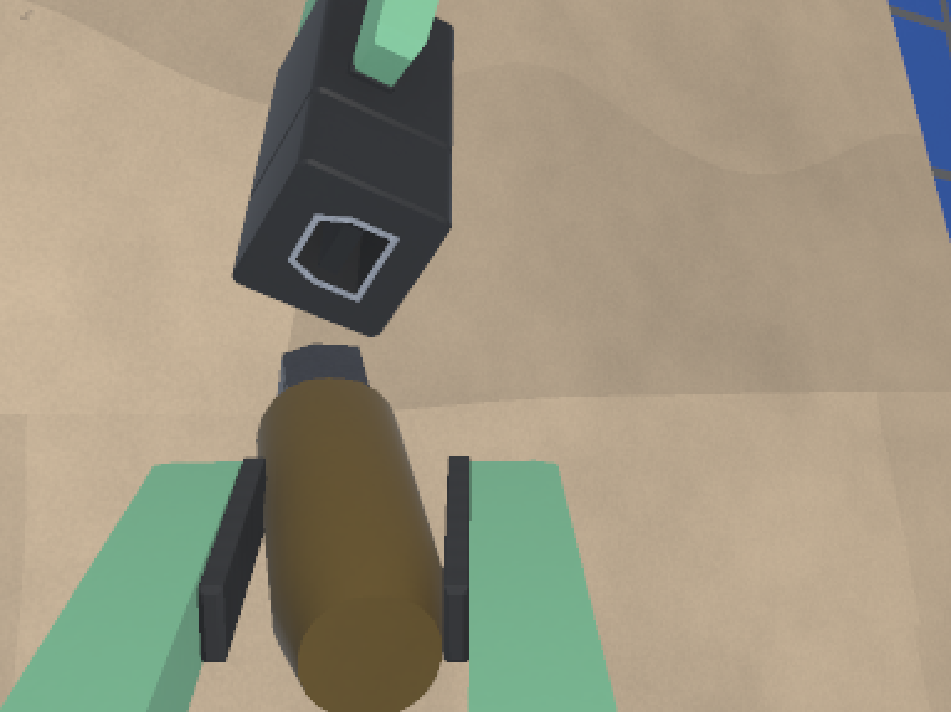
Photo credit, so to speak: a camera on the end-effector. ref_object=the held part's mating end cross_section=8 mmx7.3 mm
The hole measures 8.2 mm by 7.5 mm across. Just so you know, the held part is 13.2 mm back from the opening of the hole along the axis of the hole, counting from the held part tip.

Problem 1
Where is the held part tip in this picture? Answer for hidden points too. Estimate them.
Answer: (316, 381)

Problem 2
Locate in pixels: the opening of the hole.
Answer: (340, 254)

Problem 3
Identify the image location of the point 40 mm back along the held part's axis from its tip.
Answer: (362, 616)

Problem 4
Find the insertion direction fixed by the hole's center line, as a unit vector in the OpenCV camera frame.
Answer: [0.00, -0.54, 0.84]

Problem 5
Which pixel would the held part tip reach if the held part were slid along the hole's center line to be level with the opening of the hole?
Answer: (327, 294)

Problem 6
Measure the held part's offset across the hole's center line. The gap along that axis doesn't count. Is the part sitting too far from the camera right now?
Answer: Yes

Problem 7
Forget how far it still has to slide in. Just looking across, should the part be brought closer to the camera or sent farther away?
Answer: closer

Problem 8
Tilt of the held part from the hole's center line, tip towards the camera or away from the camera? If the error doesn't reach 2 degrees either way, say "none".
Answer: Away

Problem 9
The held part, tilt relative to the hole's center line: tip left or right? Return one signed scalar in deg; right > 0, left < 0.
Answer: -7.7

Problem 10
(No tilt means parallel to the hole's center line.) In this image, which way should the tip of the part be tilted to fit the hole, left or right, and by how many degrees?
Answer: Right, 7.7 degrees

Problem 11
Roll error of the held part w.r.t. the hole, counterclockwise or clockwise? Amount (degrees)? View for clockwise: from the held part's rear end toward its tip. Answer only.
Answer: Counterclockwise, 19.5 degrees

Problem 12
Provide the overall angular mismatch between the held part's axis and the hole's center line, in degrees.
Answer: 21.2 degrees

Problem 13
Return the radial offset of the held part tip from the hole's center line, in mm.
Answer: 6 mm
